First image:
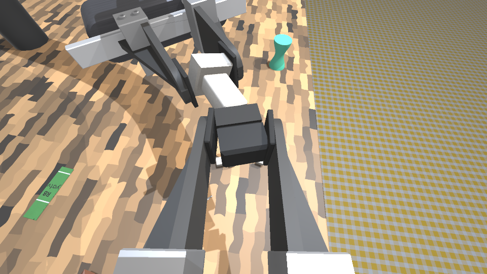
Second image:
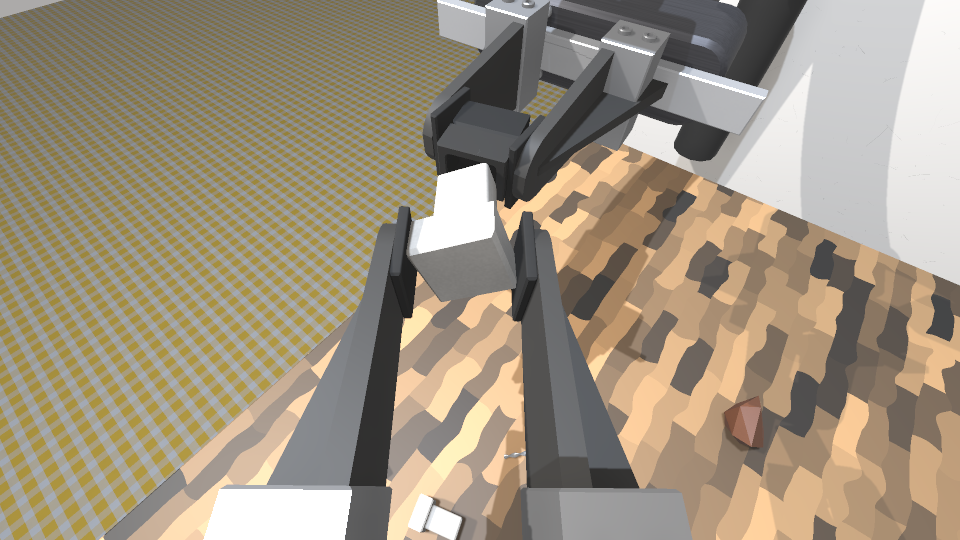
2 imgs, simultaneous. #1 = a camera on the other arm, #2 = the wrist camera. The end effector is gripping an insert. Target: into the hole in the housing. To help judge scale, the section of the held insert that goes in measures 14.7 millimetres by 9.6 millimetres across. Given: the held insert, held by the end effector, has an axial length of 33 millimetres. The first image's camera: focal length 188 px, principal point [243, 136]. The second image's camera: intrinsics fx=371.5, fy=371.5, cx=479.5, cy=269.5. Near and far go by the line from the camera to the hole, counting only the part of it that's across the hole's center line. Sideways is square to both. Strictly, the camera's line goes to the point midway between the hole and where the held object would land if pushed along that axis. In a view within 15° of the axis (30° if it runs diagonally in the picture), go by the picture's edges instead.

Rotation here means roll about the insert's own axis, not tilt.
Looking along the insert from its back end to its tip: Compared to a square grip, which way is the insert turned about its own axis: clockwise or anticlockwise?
anticlockwise
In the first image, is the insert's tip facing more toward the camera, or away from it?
toward
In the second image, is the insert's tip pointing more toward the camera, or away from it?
away
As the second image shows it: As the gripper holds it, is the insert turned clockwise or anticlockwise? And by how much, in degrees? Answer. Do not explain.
21 degrees anticlockwise
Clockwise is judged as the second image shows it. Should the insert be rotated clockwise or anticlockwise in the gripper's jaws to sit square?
clockwise
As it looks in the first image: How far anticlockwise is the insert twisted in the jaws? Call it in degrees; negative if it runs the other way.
-21
